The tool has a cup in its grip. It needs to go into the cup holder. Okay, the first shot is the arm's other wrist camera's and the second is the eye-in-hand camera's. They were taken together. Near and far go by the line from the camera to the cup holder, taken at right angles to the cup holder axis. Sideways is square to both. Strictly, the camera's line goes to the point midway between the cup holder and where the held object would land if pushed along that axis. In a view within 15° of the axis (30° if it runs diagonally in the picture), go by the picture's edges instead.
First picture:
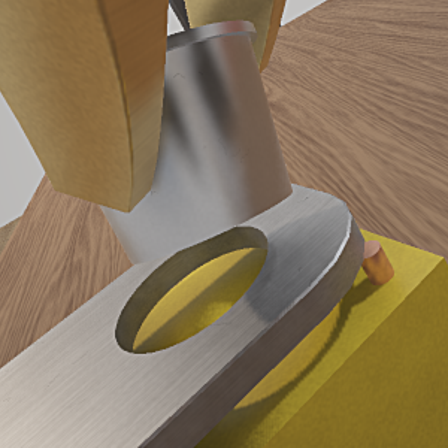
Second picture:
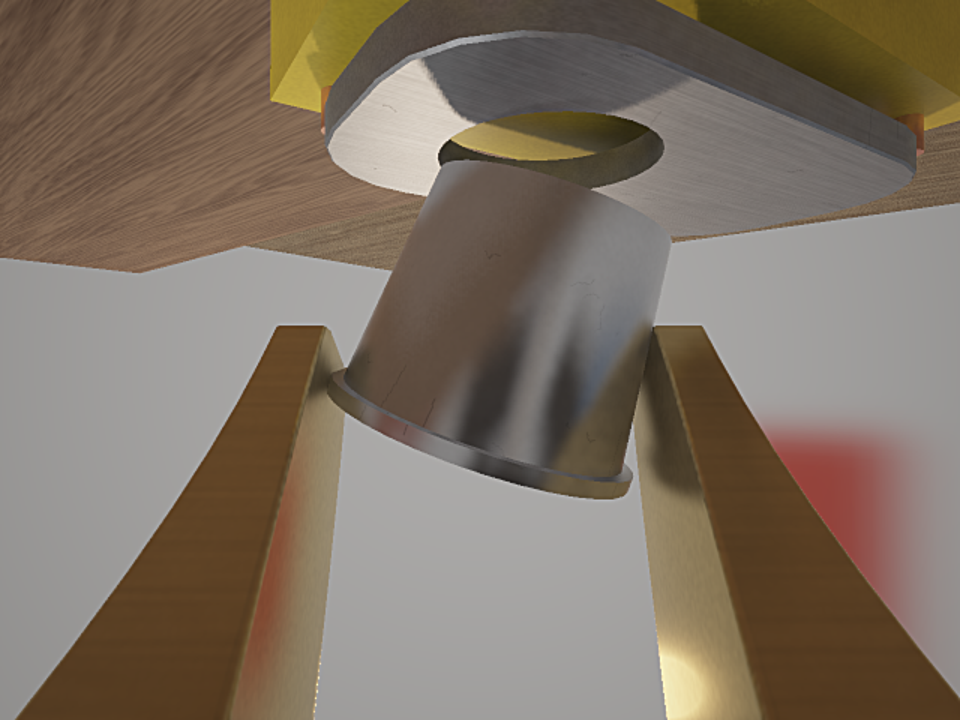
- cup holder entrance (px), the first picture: [192, 282]
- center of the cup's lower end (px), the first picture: [213, 224]
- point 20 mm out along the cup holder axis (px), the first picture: [138, 201]
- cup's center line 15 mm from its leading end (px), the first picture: [182, 147]
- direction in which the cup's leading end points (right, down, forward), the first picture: [0.39, 0.92, -0.06]
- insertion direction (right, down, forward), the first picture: [0.46, 0.85, 0.26]
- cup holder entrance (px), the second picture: [548, 160]
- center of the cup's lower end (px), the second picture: [553, 210]
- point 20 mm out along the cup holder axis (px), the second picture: [548, 290]
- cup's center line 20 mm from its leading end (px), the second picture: [504, 355]
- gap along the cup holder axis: 11.2 mm
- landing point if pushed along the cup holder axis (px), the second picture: [553, 125]
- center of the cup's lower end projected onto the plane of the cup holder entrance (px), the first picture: [243, 271]
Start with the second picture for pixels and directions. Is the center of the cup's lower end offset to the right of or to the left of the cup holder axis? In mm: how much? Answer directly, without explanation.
right, 0.7 mm
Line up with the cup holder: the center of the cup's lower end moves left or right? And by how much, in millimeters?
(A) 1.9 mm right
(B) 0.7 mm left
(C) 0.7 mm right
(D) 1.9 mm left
B
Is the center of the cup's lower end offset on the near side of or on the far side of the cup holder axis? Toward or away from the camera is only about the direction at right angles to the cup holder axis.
near side
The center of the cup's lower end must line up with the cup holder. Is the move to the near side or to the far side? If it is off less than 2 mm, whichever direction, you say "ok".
far side
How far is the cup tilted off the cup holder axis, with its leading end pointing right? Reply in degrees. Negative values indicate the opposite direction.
19.0
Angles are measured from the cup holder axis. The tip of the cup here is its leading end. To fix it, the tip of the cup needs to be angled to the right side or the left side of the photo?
It needs to be angled to the left side.
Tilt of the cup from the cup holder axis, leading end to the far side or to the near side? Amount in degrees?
near side, 2.3°
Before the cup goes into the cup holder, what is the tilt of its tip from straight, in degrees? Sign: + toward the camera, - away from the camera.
+2.3°
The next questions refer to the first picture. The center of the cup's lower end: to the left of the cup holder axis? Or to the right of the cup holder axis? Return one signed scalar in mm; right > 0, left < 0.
9.1
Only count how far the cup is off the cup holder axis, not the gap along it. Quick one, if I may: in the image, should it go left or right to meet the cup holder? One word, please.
left
